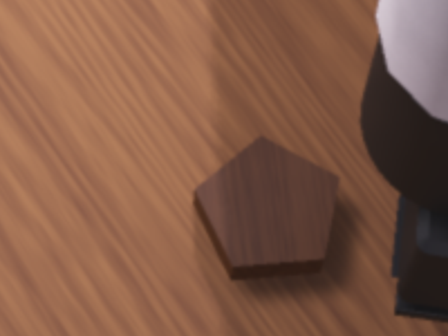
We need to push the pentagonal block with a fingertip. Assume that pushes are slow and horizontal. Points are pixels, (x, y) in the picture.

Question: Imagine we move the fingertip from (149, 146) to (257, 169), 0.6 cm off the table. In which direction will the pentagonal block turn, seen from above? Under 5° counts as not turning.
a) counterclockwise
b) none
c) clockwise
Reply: c
